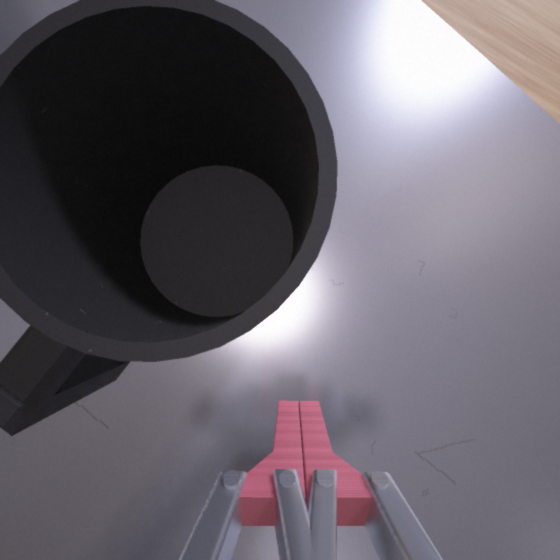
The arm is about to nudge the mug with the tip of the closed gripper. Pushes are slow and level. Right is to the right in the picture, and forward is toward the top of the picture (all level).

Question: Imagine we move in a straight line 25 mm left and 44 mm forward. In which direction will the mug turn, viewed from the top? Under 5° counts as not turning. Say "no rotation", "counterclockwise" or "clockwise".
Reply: no rotation

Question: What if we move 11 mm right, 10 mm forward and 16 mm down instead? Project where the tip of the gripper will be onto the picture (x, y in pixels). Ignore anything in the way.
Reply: (320, 376)

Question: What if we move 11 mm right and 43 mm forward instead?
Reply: (327, 296)

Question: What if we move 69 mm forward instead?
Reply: (297, 226)

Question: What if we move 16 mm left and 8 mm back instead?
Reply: (254, 436)
